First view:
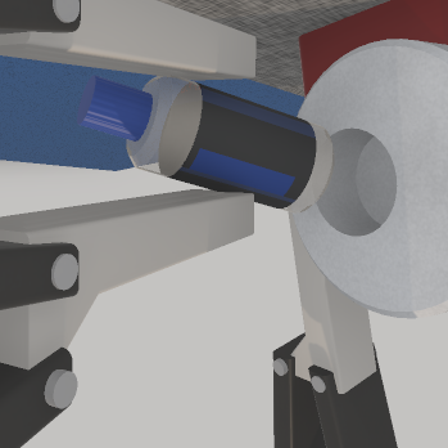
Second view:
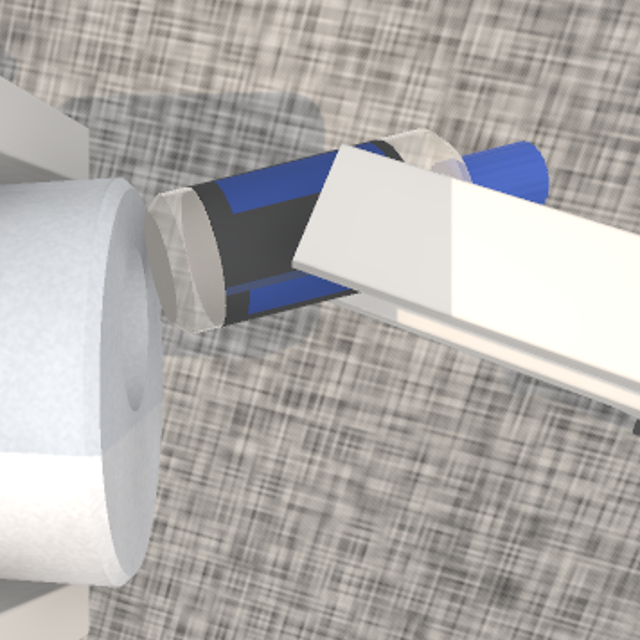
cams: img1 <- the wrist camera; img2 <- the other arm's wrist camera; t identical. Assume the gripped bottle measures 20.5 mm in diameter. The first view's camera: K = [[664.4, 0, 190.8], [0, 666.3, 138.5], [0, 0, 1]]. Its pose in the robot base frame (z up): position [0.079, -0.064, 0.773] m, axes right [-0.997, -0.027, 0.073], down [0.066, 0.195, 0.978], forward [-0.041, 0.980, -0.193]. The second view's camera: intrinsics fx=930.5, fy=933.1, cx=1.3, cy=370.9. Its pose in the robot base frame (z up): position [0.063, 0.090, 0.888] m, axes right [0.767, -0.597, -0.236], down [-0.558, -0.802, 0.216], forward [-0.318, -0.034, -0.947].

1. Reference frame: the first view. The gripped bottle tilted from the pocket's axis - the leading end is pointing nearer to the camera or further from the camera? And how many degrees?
13 degrees nearer

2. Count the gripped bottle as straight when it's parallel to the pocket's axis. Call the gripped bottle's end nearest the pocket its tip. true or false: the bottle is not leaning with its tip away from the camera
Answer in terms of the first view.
true

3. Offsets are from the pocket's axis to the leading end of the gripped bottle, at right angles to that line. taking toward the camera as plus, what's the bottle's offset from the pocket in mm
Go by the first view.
-8.5 mm

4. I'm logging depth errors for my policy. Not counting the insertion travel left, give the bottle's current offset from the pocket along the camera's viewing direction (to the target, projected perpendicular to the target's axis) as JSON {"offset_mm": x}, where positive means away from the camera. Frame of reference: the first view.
{"offset_mm": 8.5}

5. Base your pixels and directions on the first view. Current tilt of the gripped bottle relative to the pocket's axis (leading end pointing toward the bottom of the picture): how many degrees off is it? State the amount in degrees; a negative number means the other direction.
17

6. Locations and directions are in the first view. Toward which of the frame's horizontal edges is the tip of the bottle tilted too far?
Toward the bottom edge
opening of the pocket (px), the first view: (351, 182)
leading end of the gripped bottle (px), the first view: (311, 170)
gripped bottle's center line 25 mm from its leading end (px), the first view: (214, 140)
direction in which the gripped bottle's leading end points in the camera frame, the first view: [0.89, 0.28, 0.36]
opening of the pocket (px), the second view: (135, 329)
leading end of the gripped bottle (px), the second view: (160, 268)
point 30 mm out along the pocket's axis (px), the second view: (361, 326)
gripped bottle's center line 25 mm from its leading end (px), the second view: (330, 225)
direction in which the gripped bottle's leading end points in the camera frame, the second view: [-0.97, 0.24, 0.02]
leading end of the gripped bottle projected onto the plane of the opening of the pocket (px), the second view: (138, 269)
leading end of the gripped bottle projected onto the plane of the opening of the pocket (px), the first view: (321, 170)

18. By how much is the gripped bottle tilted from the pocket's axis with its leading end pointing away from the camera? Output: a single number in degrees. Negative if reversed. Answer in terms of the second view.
-17

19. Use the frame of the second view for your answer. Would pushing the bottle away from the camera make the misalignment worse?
Yes

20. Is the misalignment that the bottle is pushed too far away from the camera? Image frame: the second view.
Yes
